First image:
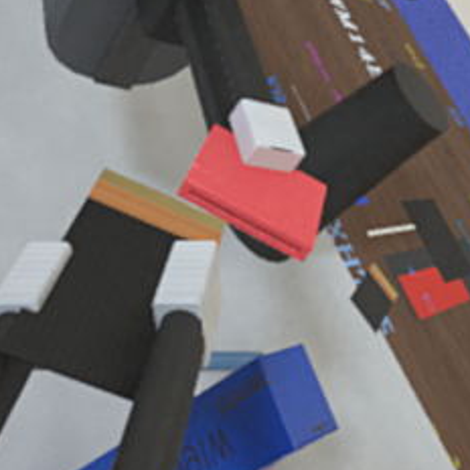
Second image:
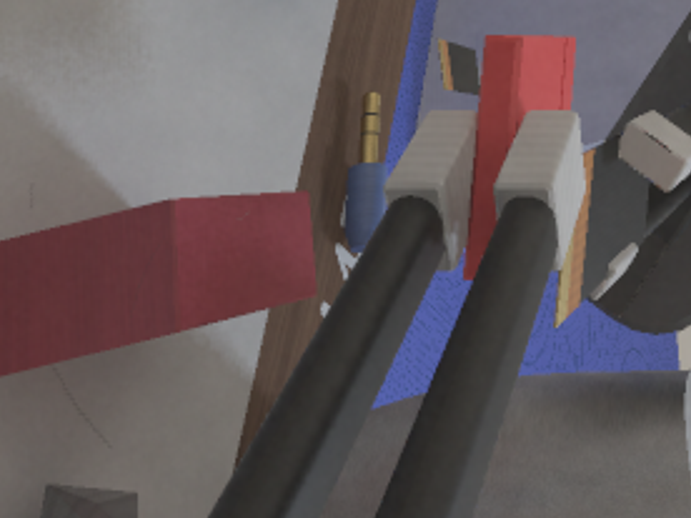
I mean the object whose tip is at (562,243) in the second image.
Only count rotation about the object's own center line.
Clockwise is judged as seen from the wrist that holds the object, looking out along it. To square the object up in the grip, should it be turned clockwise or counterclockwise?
Counterclockwise
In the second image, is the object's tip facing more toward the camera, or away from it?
Toward
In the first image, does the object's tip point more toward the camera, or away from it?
Away
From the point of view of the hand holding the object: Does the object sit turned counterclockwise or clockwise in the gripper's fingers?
Clockwise
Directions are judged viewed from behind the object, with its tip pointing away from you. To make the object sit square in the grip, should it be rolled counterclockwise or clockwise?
Counterclockwise
